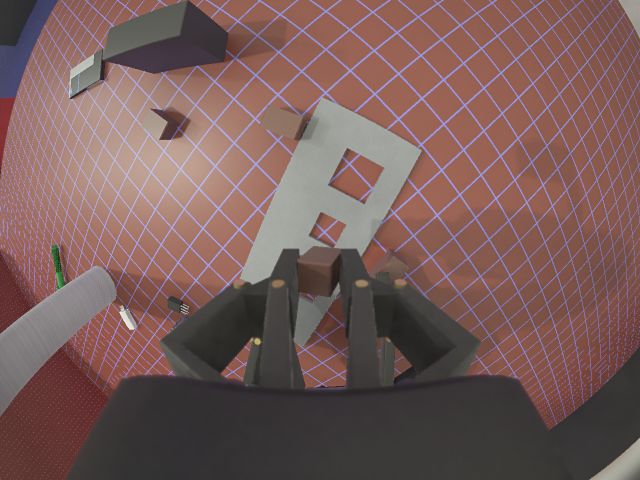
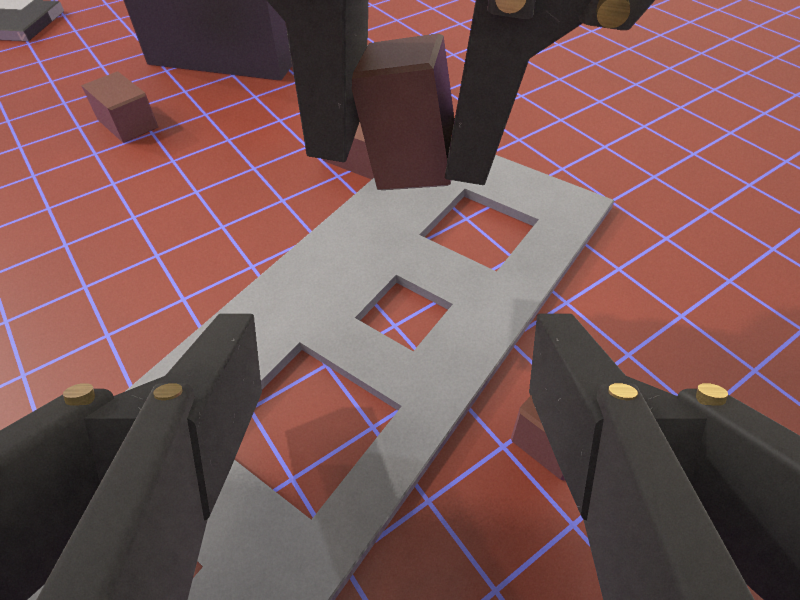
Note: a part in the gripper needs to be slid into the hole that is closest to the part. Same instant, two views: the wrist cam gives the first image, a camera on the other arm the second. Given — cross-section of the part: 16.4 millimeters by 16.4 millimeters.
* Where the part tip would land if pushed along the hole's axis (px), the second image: (417, 314)
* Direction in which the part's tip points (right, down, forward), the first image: [0.28, -0.24, 0.93]
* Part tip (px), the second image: (419, 170)
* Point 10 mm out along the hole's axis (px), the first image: (326, 234)
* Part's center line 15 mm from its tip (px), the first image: (320, 270)
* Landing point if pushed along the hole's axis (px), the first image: (332, 231)
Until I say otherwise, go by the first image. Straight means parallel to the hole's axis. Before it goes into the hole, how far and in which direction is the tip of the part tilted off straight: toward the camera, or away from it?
3° away from the camera
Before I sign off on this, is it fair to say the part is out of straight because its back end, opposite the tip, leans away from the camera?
No
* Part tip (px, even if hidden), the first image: (328, 261)
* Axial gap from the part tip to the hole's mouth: 53.1 mm
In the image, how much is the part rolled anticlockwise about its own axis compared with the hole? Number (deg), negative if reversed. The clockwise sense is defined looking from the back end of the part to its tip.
26
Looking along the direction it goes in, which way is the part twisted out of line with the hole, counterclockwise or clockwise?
It's twisted 26° counterclockwise out of line.
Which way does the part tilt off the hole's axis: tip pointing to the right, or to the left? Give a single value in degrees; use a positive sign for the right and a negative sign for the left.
12
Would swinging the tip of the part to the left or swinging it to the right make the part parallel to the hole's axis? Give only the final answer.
Left
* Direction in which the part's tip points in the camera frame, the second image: [0.19, 0.72, 0.67]
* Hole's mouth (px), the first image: (327, 230)
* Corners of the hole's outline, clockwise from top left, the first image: (320, 211), (346, 224), (333, 248), (308, 236)
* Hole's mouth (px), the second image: (404, 310)
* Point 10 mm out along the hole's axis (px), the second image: (403, 289)
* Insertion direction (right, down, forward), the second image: [0.02, 0.65, 0.76]
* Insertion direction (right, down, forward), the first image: [0.10, -0.33, 0.94]
